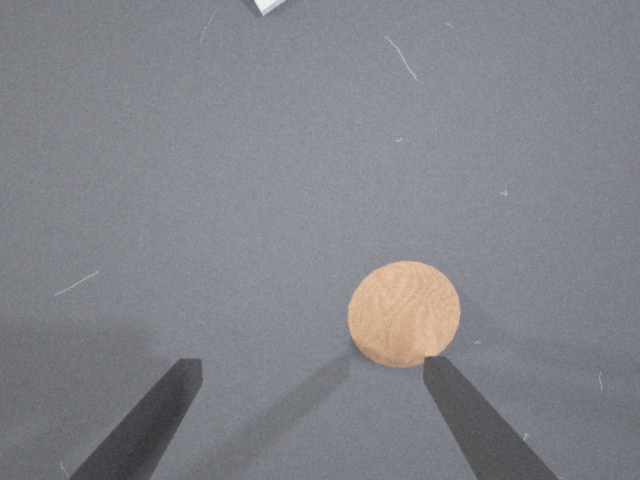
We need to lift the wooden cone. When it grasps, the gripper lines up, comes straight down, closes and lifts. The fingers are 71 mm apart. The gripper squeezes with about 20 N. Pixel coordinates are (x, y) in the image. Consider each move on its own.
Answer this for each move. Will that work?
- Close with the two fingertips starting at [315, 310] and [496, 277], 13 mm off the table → No
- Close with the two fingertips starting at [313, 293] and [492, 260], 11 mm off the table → No
